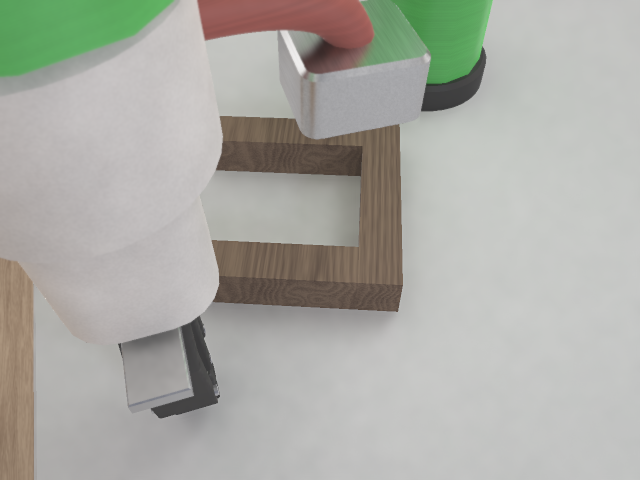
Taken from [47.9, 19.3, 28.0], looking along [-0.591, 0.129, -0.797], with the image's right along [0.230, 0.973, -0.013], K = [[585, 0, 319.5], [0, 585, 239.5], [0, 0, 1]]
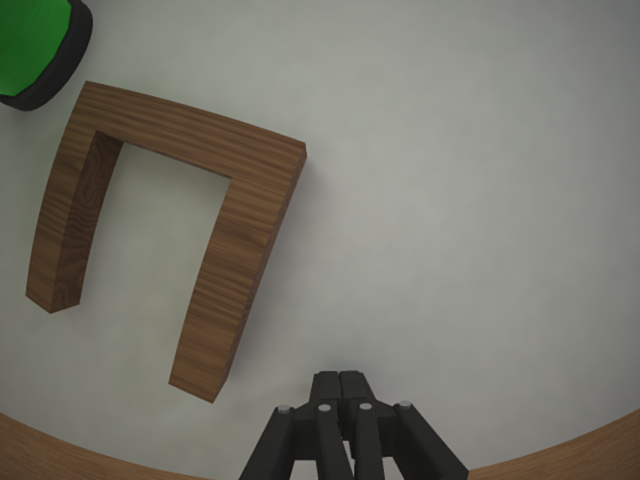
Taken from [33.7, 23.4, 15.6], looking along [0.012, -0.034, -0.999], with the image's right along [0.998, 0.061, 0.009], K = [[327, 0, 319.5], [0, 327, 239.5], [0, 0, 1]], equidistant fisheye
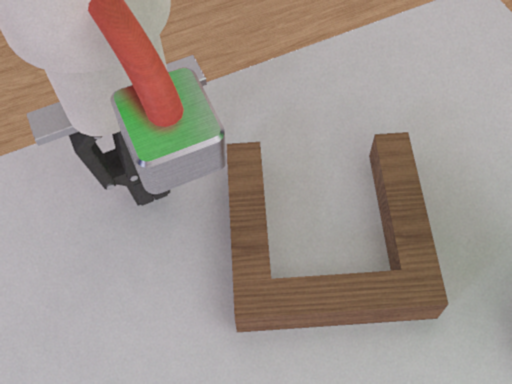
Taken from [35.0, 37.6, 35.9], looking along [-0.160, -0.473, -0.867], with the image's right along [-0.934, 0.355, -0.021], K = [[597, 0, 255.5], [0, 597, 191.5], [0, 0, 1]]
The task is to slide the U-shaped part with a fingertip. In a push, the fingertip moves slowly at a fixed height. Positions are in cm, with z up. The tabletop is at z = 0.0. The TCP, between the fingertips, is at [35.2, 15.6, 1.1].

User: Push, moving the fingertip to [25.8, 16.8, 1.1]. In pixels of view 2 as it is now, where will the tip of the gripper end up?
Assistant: [155, 350]

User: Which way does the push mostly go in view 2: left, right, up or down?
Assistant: left

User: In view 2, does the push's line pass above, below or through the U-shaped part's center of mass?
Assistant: Below it

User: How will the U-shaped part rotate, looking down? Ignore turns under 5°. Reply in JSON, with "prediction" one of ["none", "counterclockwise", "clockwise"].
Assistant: {"prediction": "clockwise"}
